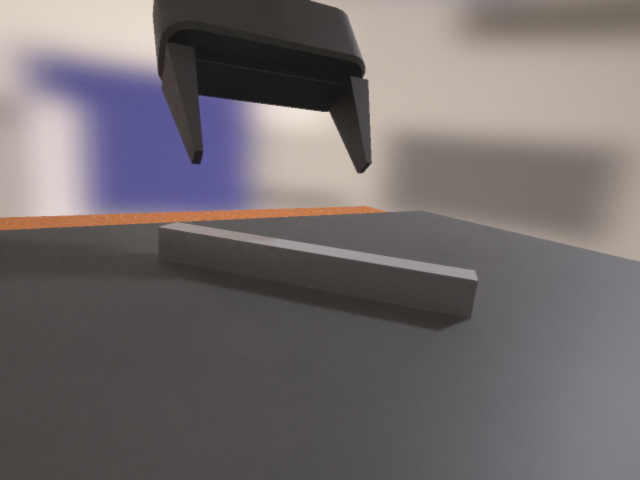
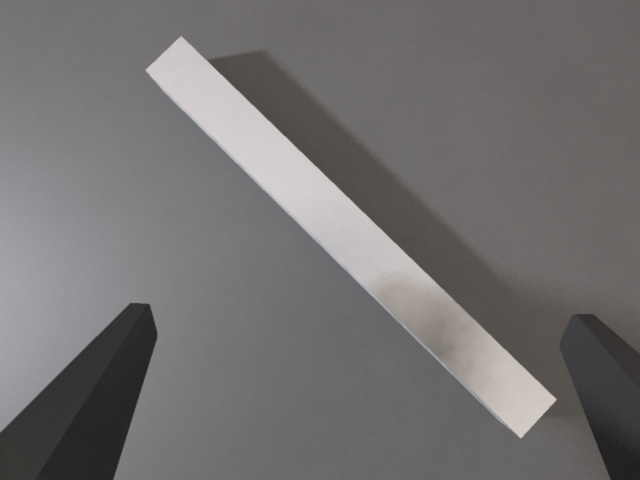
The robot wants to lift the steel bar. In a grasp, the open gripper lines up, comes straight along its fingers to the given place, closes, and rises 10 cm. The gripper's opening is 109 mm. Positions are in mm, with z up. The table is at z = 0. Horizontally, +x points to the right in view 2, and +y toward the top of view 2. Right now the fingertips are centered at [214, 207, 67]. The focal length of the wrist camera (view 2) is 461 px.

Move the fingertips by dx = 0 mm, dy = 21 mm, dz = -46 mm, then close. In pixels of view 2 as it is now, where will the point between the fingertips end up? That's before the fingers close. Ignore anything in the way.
[347, 252]

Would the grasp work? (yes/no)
no
